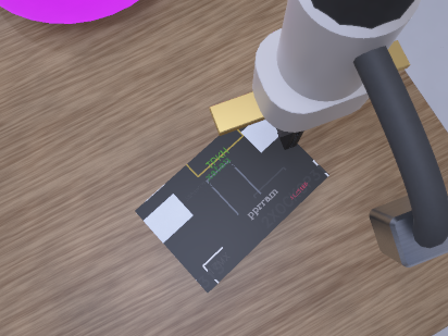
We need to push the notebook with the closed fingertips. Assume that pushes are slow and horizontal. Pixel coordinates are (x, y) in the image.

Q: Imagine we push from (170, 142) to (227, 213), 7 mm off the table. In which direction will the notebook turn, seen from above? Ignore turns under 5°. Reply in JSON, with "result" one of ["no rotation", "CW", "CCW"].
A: {"result": "CCW"}
